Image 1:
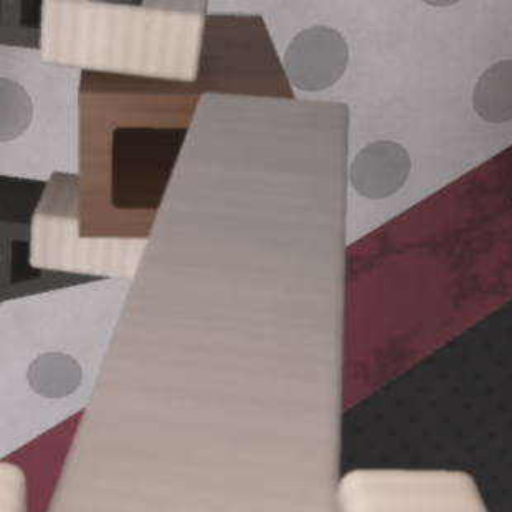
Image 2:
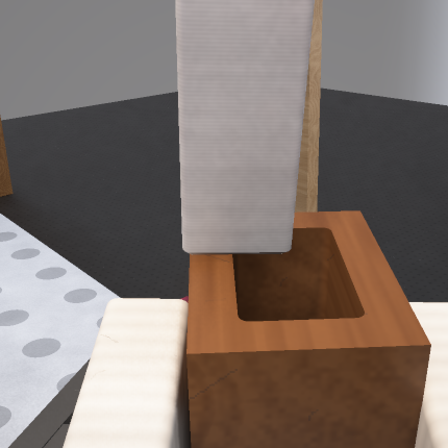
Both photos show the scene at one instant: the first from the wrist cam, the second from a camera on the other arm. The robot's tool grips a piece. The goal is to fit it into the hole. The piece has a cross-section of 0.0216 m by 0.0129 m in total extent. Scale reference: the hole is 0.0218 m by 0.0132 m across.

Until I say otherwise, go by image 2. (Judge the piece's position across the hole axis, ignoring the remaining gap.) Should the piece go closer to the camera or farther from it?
Closer

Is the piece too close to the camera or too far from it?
Too far
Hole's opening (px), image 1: (182, 169)

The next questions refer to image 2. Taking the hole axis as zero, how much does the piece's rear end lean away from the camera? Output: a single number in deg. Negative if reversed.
-10

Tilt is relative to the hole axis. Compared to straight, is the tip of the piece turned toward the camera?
No
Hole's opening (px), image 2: (290, 268)
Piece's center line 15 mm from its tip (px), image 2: (236, 103)
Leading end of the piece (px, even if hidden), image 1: (270, 137)

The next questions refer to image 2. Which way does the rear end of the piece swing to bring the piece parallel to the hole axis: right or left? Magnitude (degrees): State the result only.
Left, 2°

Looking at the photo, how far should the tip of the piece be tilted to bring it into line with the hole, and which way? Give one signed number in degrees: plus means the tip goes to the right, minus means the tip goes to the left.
2°
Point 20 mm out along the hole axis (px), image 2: (296, 97)
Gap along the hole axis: 2.0 mm
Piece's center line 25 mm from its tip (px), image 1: (257, 207)
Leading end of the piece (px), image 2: (233, 209)
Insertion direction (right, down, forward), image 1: [0.02, -0.55, 0.83]
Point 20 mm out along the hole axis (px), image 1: (188, 224)
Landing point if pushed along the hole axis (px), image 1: (269, 133)
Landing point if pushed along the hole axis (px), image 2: (233, 223)

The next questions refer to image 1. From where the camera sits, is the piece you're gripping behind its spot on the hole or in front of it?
In front

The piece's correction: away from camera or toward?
Away from the camera.
